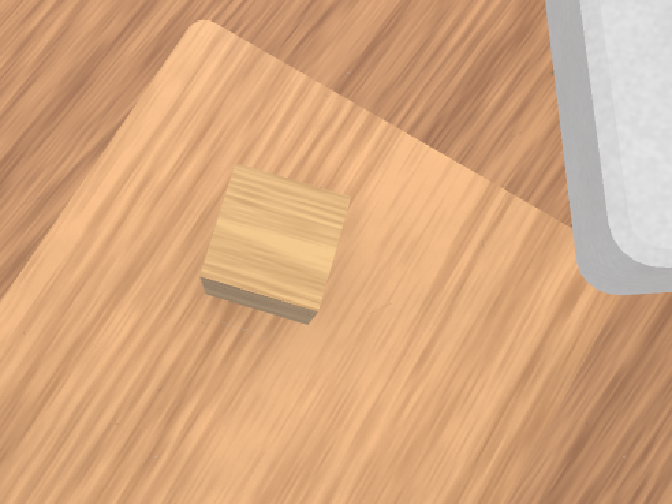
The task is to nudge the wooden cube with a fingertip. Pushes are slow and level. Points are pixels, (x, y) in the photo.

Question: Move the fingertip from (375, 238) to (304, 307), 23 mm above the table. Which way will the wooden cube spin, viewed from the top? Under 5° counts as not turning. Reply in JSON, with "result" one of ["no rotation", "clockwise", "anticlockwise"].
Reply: {"result": "clockwise"}
